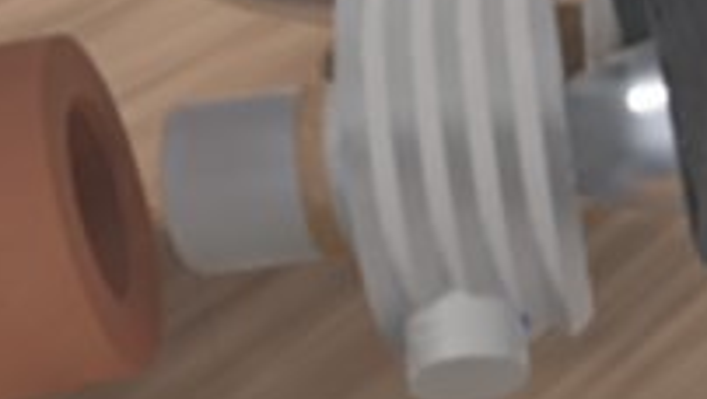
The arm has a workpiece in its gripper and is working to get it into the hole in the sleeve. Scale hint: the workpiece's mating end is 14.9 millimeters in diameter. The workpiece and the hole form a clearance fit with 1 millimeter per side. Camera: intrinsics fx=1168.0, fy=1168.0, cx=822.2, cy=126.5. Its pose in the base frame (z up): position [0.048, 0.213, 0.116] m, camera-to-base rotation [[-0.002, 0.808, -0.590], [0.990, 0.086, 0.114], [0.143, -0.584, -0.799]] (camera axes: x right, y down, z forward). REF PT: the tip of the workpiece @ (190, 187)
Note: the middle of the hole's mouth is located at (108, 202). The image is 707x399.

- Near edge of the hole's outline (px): (80, 207)
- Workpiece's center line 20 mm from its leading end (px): (435, 156)
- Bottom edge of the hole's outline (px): (132, 299)
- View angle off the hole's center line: 77°
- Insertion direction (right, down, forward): [-0.92, 0.22, -0.32]
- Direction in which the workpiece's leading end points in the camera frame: [-0.97, 0.13, -0.20]
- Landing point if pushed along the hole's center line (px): (101, 206)
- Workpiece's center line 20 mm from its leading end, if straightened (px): (433, 136)
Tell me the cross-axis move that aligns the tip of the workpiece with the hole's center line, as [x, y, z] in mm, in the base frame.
[-1.5, -0.6, -1.7]
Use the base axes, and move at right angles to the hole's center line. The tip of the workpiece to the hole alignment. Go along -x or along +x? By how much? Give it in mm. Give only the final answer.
1.5 mm -x
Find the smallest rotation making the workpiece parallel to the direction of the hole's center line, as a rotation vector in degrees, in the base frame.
[-3, -1, 9]
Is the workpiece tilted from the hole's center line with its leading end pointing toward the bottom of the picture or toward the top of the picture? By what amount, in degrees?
5° up
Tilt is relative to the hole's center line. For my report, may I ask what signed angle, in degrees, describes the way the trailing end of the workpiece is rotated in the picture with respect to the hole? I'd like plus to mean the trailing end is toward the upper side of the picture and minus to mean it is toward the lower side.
-5°
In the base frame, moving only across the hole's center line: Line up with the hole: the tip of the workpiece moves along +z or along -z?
-z
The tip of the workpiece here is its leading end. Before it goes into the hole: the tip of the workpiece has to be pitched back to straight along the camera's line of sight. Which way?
Toward the lens
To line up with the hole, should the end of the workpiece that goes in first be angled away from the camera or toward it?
toward
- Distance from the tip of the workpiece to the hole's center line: 2.3 mm
